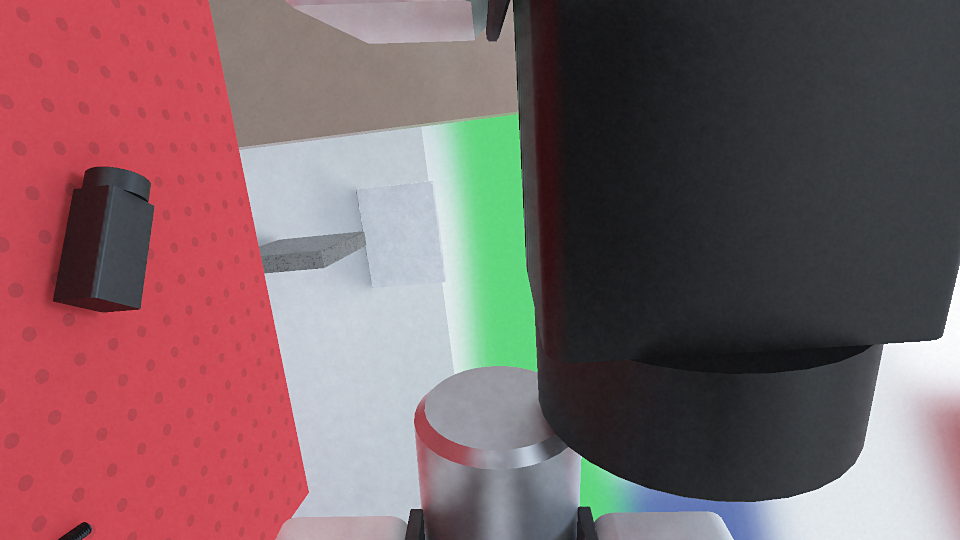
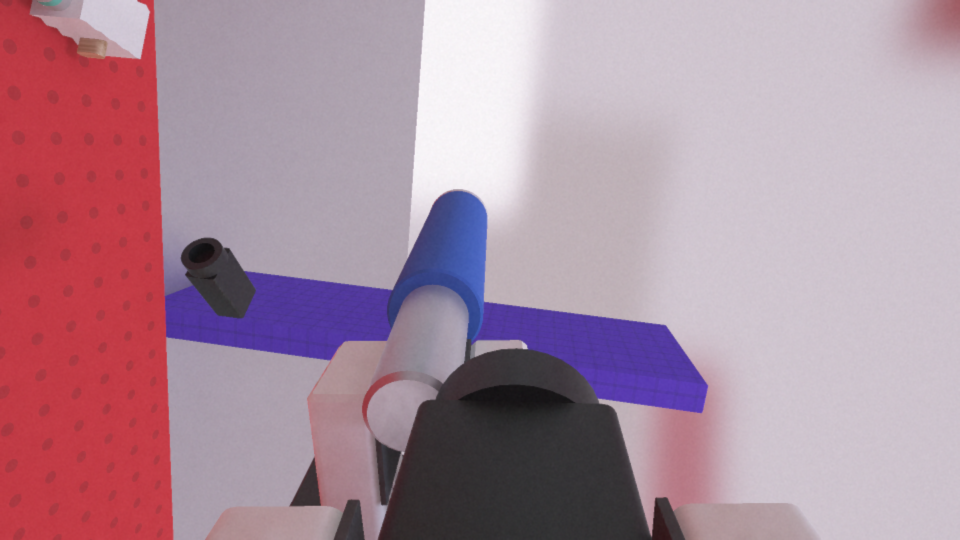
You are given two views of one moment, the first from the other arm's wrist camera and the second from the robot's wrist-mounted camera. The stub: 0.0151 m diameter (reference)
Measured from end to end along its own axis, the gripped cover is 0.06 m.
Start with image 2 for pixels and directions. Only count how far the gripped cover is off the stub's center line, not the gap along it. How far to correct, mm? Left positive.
16.5 mm
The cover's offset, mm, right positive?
16.5 mm
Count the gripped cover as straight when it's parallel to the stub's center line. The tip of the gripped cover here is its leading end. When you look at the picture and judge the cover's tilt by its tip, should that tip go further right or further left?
The tip should go further left.
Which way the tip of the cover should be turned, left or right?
It should be turned to the left.
